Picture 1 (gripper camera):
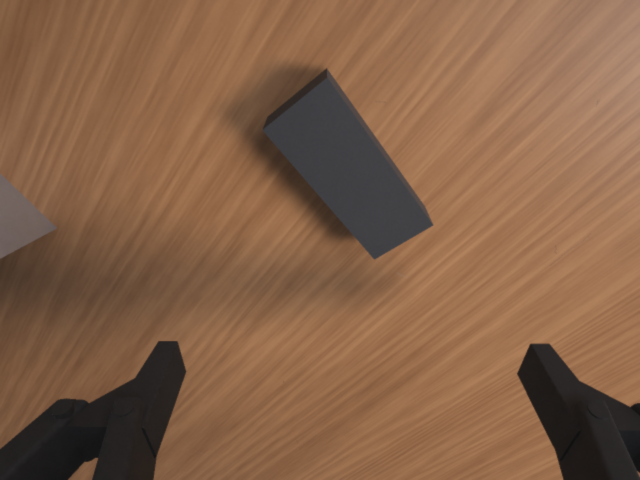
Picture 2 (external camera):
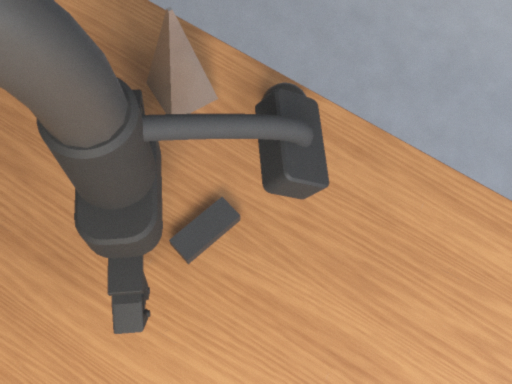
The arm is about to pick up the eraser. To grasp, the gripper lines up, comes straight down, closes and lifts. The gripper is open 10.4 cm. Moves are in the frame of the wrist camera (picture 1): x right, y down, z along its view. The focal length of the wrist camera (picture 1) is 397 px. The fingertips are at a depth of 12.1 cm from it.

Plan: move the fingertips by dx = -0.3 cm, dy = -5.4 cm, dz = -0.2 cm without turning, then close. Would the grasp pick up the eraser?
Yes

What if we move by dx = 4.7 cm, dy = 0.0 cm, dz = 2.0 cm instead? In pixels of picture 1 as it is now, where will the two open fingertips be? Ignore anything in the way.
(334, 340) and (627, 342)

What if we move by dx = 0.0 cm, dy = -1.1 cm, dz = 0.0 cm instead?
(182, 321) and (523, 323)
